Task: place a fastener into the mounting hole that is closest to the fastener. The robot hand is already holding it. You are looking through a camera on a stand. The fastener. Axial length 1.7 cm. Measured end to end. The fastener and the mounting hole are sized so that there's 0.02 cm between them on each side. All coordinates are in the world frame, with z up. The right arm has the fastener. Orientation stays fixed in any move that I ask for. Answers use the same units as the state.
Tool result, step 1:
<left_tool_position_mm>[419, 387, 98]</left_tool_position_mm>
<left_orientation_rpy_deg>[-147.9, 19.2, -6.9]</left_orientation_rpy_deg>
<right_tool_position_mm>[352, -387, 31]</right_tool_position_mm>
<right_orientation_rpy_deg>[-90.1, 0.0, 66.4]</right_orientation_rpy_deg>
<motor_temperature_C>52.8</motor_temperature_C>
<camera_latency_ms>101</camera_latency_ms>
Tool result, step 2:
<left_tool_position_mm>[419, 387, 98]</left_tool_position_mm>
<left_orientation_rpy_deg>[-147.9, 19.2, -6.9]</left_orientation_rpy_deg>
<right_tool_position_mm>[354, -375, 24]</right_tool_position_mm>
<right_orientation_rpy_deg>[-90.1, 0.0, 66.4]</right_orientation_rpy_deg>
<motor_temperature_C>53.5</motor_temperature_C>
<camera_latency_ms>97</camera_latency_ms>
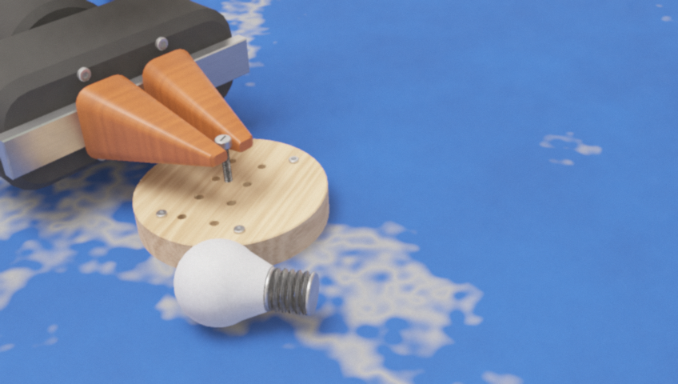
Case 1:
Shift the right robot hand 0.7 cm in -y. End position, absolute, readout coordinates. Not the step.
[354, -382, 24]

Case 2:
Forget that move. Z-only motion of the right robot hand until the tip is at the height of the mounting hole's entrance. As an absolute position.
[354, -375, 15]
